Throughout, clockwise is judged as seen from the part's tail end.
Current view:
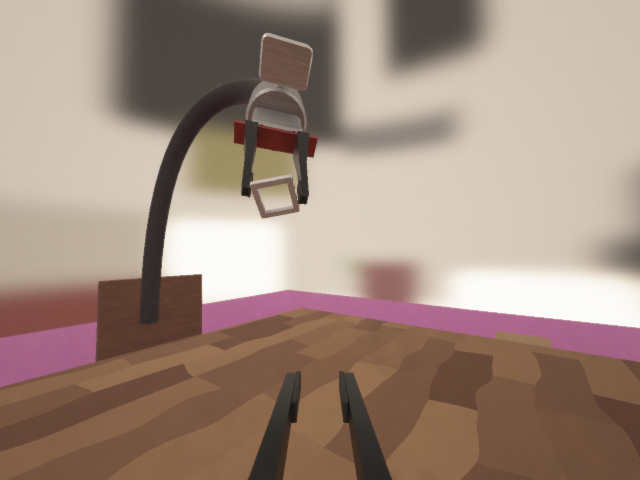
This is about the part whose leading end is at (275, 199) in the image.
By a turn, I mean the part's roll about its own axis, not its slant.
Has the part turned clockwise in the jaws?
yes
